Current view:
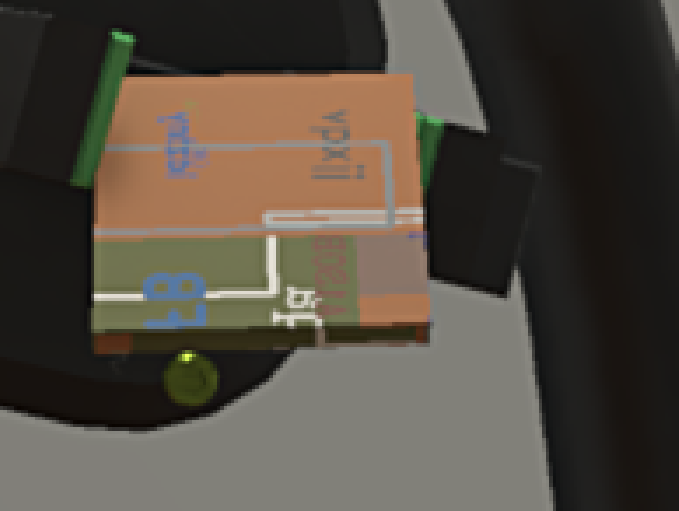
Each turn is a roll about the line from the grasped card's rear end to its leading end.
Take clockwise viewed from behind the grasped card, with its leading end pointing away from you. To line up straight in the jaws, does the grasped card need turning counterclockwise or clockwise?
counterclockwise
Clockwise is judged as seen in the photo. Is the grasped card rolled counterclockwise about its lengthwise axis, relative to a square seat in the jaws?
yes
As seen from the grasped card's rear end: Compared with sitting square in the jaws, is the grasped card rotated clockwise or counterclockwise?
clockwise
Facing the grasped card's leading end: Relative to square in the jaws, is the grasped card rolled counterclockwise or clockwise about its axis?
counterclockwise
